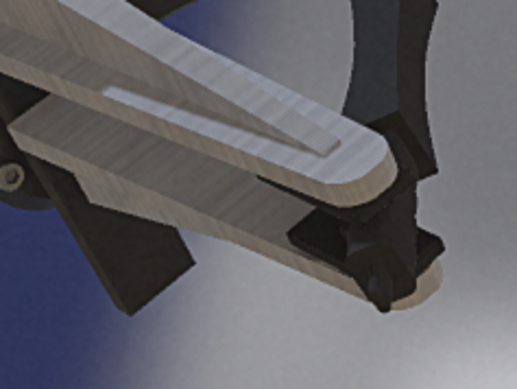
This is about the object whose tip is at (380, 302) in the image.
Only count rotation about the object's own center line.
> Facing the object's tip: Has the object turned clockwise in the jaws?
No

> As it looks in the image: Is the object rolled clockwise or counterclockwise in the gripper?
Counterclockwise

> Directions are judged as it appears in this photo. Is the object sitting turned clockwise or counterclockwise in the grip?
Counterclockwise

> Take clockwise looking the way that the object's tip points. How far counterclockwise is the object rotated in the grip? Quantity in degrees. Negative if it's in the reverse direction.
-9
